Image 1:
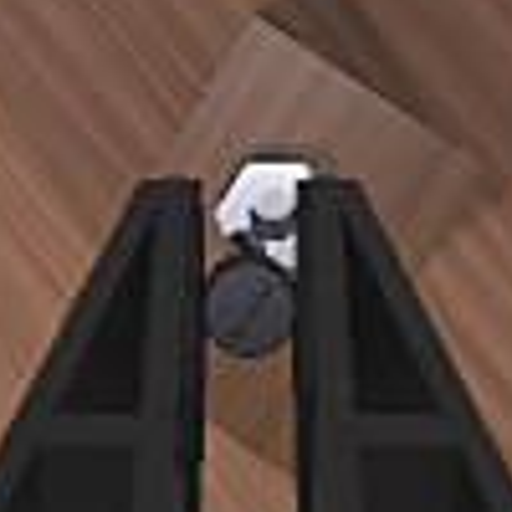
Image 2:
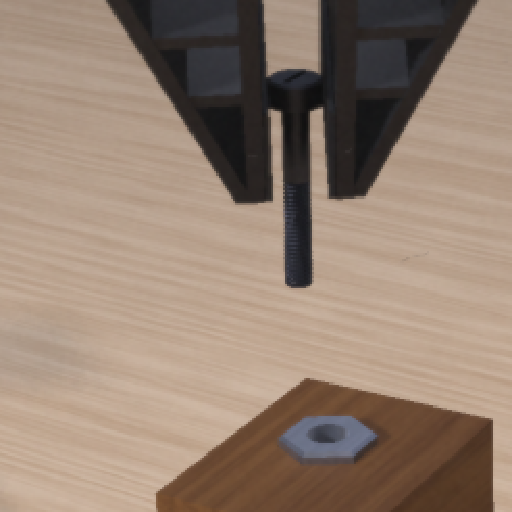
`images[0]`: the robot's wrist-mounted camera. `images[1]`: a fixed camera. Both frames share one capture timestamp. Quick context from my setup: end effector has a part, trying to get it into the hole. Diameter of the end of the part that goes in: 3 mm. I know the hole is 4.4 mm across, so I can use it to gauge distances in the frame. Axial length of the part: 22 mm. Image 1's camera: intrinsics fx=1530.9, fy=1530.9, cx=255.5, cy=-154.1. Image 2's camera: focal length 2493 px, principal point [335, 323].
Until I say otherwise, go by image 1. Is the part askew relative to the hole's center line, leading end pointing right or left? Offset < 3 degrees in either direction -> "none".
none

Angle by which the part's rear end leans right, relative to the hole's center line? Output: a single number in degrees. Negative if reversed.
1
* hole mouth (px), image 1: [274, 214]
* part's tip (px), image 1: [244, 247]
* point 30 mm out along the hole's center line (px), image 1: [280, 278]
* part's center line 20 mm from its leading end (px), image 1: [249, 300]
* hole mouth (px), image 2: [327, 433]
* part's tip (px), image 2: [299, 283]
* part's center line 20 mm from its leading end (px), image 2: [295, 99]
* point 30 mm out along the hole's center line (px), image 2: [317, 169]
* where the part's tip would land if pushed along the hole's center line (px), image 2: [305, 434]
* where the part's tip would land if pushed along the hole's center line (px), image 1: [246, 214]

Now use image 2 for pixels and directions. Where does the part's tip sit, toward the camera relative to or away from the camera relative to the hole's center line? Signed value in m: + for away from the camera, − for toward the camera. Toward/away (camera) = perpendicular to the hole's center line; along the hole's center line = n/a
0.0000
